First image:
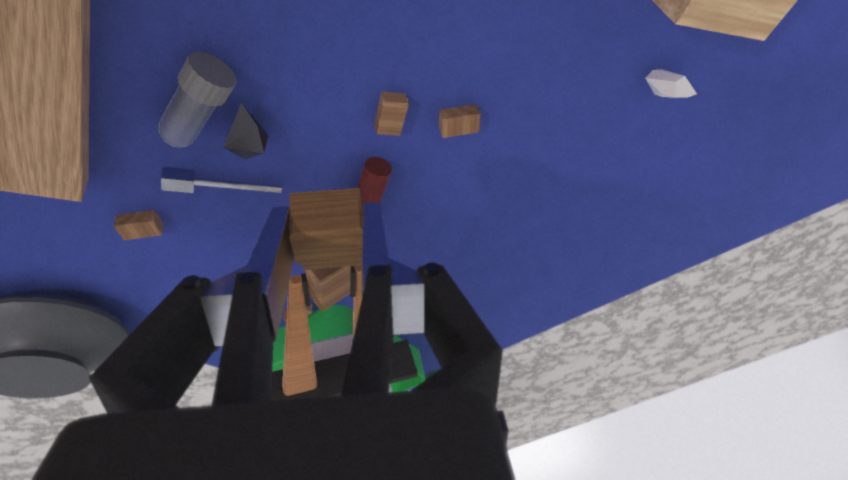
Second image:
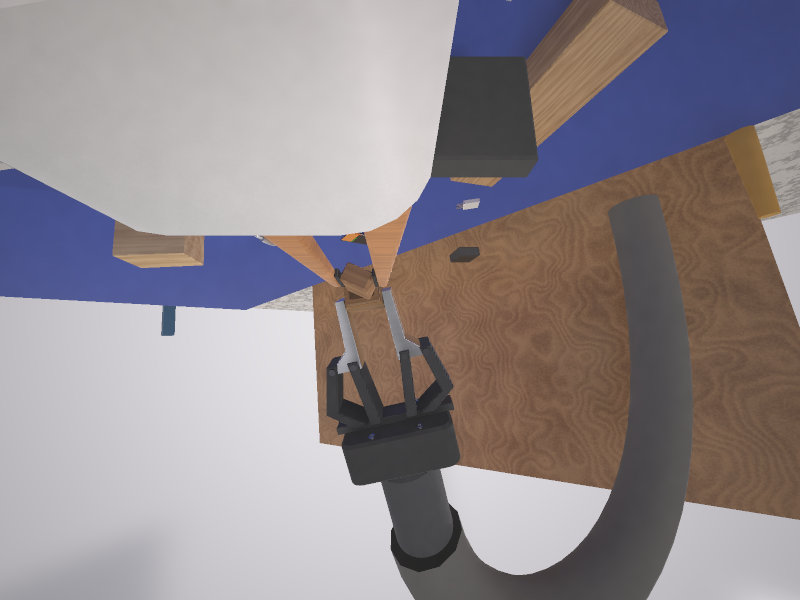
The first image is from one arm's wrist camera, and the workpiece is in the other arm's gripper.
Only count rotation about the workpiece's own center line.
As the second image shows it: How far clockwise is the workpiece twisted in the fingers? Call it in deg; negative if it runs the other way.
24

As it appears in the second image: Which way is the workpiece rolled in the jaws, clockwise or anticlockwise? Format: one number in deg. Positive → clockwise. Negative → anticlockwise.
24

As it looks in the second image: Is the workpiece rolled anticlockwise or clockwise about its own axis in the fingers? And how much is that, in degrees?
Clockwise, 24 deg
